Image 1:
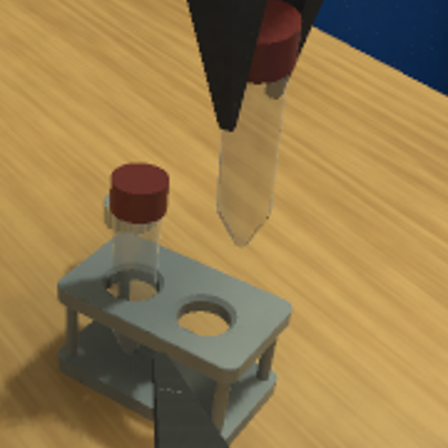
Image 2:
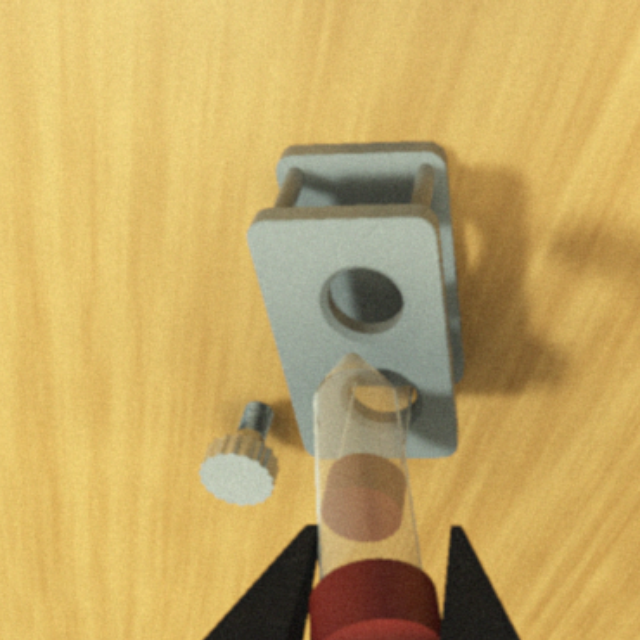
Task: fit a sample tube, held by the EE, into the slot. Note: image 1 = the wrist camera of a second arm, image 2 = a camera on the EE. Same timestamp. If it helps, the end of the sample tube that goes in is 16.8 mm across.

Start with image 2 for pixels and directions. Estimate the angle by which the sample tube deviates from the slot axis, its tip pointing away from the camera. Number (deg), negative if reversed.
6
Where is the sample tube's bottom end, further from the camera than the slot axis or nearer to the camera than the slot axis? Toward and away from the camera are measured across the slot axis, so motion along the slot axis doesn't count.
Nearer
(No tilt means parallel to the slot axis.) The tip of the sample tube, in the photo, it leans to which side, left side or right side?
left
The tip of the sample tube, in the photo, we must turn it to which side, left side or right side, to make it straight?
right
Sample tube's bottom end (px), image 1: (241,242)
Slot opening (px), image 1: (204,314)
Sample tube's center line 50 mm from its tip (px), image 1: (252,116)
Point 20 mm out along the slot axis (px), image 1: (210,269)
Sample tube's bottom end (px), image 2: (352,361)
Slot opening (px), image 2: (364,306)
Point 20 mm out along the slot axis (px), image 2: (354,352)
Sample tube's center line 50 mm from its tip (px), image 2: (366,522)
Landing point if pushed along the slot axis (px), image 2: (373,265)
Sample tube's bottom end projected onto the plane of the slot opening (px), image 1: (226,333)
